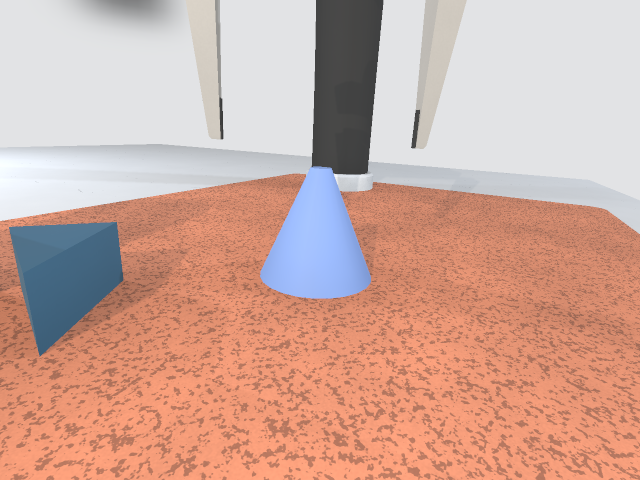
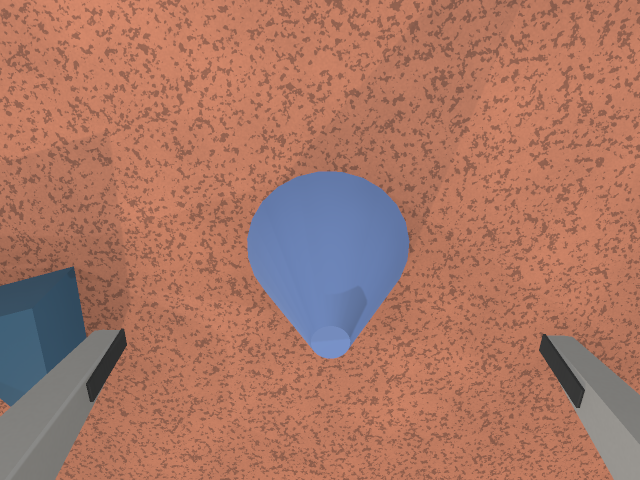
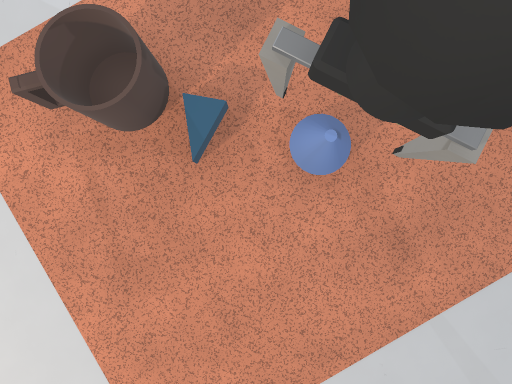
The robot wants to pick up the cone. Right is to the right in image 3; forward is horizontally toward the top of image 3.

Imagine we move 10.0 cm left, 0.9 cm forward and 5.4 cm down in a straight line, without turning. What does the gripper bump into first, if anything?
The cone
